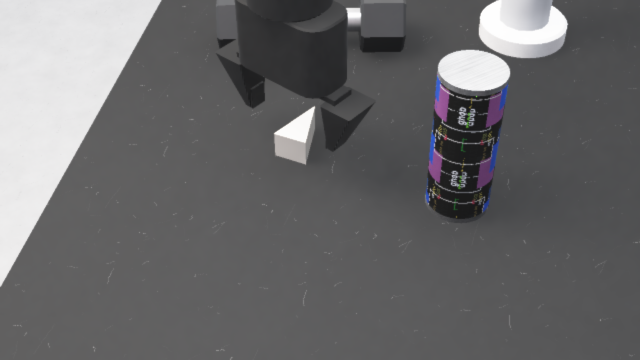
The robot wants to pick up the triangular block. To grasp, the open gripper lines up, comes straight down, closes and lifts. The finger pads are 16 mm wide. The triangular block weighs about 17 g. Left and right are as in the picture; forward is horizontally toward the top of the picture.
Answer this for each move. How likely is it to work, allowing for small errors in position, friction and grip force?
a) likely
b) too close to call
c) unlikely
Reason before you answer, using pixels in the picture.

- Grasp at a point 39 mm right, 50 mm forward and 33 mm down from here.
Open fingertips: (304, 100) and (373, 136)
Their height above the table: 7 mm
Way in: clear.
Between the pads: nothing. They close 10 mm to the side of it.
Answer: c
